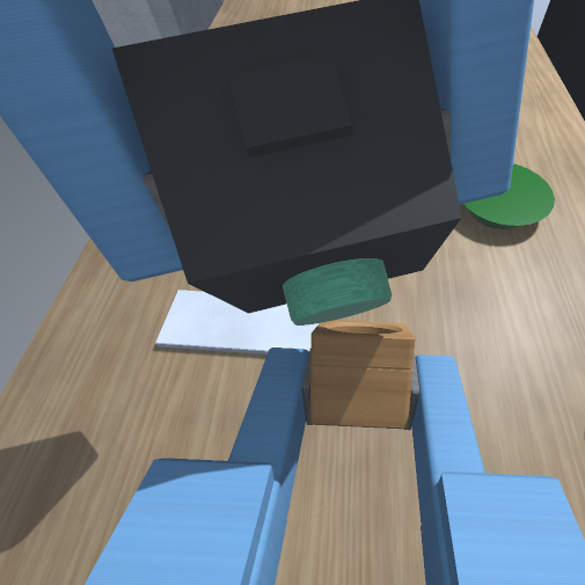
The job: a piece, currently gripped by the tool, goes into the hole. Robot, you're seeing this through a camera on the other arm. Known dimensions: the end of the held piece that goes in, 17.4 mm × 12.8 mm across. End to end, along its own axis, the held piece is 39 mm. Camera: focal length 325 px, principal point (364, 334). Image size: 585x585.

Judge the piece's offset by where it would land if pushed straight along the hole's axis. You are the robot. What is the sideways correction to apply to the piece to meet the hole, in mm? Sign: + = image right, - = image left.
+4.3 mm
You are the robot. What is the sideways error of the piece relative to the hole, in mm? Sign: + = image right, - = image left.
-4.3 mm
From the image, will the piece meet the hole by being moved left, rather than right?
No
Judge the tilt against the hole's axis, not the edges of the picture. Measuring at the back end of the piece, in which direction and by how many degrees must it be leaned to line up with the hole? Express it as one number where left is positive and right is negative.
-17°
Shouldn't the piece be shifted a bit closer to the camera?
No
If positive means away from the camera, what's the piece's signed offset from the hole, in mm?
-31.4 mm
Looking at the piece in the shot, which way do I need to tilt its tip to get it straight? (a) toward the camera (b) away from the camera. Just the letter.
b
